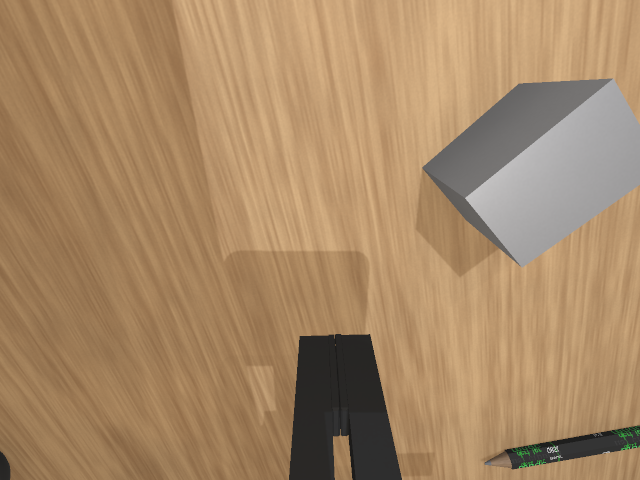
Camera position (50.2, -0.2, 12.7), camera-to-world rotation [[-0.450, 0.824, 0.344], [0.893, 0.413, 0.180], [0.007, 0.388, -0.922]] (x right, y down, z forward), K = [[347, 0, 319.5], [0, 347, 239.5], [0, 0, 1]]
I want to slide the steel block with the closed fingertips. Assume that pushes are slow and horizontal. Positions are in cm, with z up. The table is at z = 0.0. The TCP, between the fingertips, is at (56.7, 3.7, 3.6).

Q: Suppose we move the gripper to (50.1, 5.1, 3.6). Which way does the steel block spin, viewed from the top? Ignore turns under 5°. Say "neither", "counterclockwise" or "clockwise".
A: clockwise

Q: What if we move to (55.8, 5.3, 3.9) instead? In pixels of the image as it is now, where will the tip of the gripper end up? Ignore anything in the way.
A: (391, 348)

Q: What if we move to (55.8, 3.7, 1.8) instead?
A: (344, 293)

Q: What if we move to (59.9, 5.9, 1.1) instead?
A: (341, 376)

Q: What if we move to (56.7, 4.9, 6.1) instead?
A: (377, 424)
